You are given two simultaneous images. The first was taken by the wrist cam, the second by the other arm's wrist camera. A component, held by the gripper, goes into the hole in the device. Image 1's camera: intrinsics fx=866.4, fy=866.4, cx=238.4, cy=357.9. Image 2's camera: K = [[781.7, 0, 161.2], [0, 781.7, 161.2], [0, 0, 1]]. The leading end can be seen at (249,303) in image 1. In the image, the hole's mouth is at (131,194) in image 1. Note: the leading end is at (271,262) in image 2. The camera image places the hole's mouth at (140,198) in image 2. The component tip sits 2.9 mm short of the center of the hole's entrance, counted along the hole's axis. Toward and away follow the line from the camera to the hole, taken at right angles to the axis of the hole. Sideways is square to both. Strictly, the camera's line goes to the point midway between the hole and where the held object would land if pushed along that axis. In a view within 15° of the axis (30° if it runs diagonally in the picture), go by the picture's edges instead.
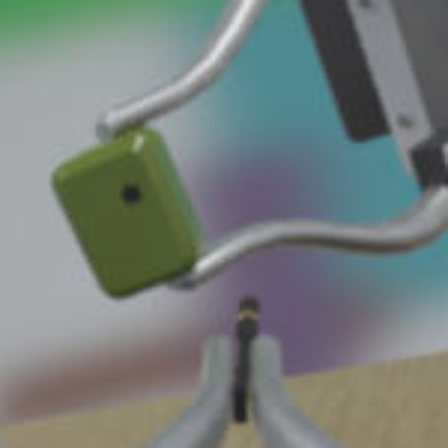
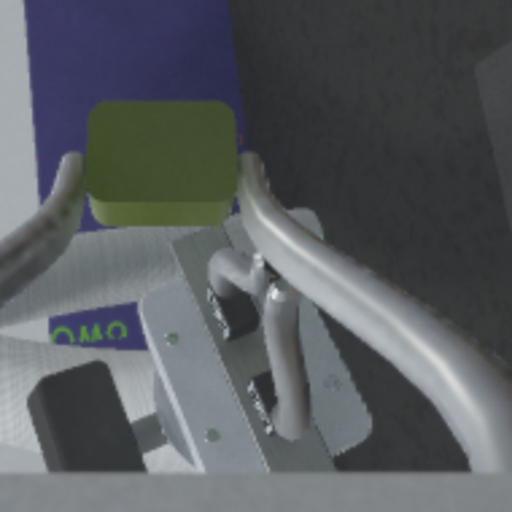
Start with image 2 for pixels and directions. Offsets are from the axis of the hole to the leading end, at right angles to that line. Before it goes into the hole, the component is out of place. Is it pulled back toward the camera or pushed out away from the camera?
Pulled back
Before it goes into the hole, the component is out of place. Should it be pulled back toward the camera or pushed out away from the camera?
Pushed out
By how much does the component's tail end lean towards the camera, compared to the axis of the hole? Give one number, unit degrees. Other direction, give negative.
-8
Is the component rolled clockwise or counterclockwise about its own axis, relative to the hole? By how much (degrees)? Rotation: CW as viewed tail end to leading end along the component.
Unclear from this view: probably between 47° clockwise and 13° clockwise. I'd look again from closer, or from another side.
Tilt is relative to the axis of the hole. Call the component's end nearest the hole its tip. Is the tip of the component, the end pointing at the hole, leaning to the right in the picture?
No
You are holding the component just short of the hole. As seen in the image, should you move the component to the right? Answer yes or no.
No
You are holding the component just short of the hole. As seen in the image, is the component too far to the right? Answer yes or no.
Yes
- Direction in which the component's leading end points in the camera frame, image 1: [0.06, -0.58, 0.81]
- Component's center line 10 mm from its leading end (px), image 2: (275,270)
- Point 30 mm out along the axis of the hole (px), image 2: (143,243)
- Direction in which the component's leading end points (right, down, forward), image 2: [-0.22, -0.29, -0.93]
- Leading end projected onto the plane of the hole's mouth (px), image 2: (273,258)
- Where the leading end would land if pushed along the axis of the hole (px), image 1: (250,298)
